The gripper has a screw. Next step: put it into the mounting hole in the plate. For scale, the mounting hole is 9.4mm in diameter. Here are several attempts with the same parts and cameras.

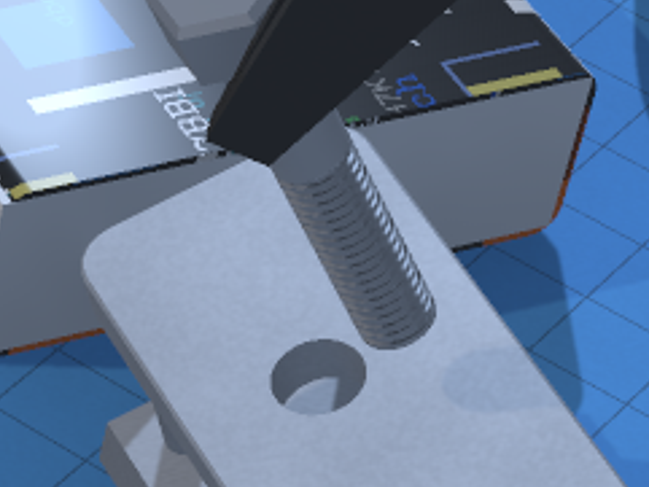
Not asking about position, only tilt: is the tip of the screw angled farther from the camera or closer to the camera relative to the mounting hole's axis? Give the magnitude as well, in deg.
closer, 3.9°
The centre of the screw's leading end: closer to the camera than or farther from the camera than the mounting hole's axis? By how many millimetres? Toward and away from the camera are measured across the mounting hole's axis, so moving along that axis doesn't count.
closer, 3.7 mm
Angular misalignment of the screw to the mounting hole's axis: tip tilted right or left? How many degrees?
right, 9.7°
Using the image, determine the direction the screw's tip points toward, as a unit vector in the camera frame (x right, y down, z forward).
[0.45, 0.61, 0.65]
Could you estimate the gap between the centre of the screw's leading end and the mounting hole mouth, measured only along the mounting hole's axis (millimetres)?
9.9 mm

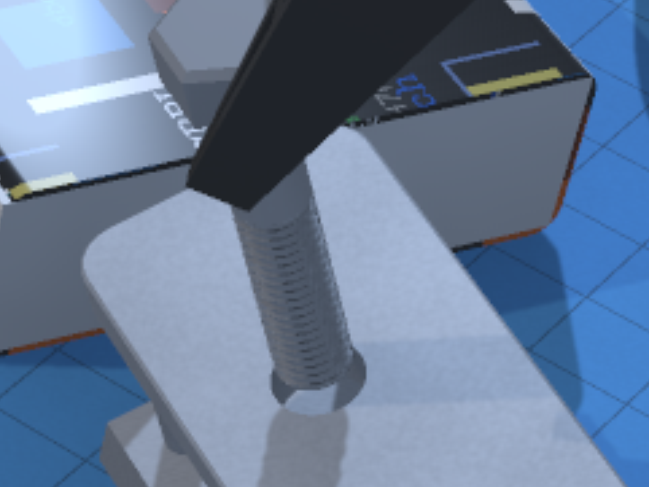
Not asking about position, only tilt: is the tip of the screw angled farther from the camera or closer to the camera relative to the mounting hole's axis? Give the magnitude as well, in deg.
0.0°
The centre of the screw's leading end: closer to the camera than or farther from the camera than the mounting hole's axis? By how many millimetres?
0.0 mm
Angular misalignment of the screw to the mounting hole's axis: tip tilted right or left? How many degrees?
0.0°
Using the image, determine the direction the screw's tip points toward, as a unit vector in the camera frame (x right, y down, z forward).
[0.29, 0.61, 0.74]
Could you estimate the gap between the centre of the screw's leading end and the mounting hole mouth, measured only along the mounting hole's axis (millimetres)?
2.5 mm

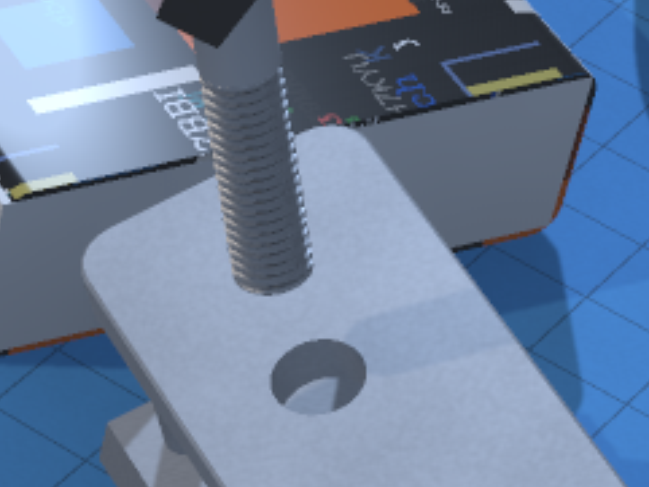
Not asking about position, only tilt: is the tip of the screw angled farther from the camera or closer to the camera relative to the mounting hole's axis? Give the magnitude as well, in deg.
closer, 10.6°
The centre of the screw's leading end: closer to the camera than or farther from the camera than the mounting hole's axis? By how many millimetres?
farther, 3.9 mm
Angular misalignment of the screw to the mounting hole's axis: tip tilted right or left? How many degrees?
left, 4.4°
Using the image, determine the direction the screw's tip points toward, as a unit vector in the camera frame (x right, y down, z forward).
[0.22, 0.75, 0.62]
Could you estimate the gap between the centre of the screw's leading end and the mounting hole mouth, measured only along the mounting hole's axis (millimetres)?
12.4 mm

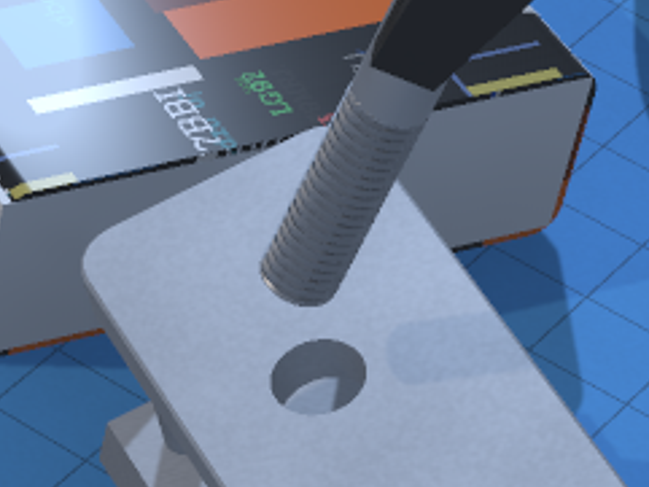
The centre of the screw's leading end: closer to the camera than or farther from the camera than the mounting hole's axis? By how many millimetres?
farther, 2.2 mm
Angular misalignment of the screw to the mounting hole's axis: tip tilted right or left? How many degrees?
left, 29.8°
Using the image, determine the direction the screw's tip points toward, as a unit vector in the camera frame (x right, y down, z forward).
[-0.23, 0.65, 0.73]
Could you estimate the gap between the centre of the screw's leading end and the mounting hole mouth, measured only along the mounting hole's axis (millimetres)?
12.5 mm

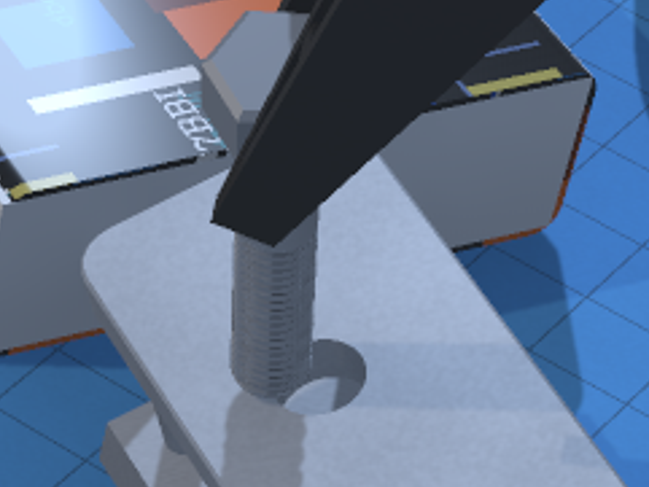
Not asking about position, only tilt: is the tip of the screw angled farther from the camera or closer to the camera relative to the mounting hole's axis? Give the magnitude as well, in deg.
farther, 7.3°
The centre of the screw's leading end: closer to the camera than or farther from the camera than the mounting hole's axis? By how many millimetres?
farther, 1.8 mm
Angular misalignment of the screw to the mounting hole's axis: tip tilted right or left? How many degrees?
left, 9.6°
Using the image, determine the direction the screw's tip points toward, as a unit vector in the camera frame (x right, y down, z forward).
[0.11, 0.54, 0.83]
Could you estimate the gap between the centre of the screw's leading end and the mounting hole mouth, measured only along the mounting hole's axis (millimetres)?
1.2 mm

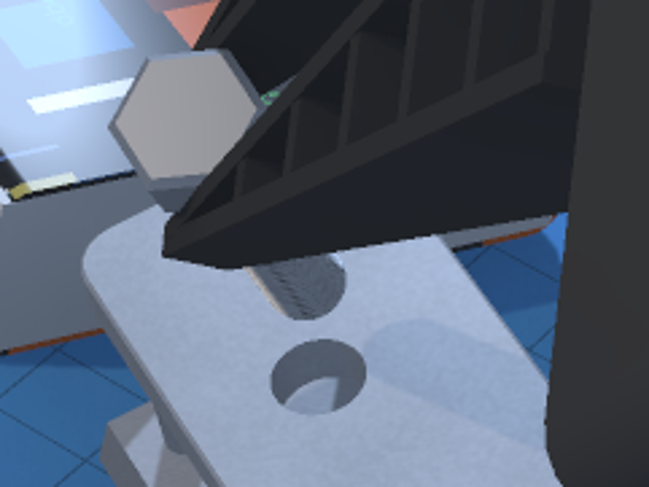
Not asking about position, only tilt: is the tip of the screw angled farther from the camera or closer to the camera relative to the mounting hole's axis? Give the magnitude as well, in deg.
farther, 20.5°
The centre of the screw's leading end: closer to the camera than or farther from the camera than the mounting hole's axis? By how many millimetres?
farther, 2.8 mm
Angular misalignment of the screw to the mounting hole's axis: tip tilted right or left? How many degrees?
right, 7.7°
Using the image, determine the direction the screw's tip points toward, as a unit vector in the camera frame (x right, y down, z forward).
[0.36, 0.27, 0.89]
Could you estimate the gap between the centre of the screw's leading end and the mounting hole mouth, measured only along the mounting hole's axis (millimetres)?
10.7 mm
